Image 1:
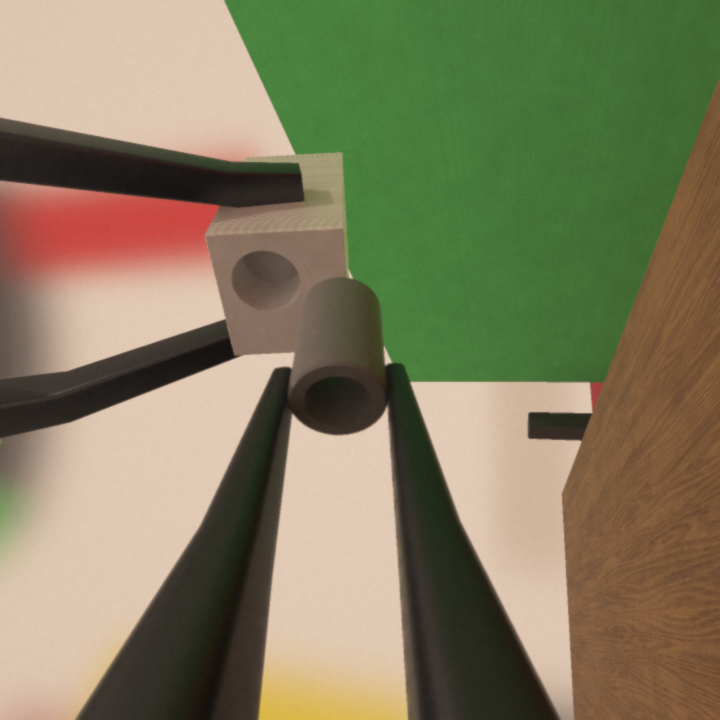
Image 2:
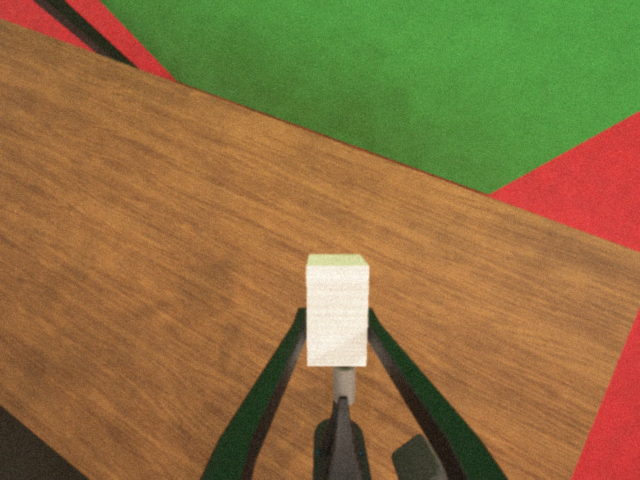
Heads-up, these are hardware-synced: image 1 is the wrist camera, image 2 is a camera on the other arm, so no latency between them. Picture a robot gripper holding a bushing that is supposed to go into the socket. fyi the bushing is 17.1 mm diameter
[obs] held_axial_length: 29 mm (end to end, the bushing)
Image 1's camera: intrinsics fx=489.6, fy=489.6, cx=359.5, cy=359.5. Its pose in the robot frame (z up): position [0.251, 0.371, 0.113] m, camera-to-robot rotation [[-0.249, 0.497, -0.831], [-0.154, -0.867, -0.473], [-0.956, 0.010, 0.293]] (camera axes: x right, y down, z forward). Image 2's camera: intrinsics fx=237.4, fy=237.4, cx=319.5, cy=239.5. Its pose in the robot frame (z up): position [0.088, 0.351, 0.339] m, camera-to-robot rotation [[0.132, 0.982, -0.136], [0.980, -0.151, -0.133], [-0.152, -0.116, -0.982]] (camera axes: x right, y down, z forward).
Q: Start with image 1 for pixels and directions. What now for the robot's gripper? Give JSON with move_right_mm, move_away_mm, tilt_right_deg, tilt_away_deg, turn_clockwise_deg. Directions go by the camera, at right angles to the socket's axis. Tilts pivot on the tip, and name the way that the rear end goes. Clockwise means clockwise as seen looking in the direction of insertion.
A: {"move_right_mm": -18.2, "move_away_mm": 7.5, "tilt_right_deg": 1, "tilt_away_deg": 0, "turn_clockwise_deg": 0}
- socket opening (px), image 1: [266, 282]
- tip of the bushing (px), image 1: [341, 312]
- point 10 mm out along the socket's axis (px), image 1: [261, 302]
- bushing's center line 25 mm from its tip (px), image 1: [338, 388]
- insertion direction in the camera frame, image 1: [-0.03, -0.62, 0.79]
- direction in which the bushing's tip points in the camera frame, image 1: [-0.01, -0.61, 0.79]
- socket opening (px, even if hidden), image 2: [342, 353]
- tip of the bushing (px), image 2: [344, 363]
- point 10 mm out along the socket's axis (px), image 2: [342, 367]
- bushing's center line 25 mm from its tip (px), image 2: [344, 393]
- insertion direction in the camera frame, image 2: [0.00, -0.99, -0.14]
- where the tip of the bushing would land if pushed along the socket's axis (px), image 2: [344, 337]
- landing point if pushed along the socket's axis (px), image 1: [341, 266]
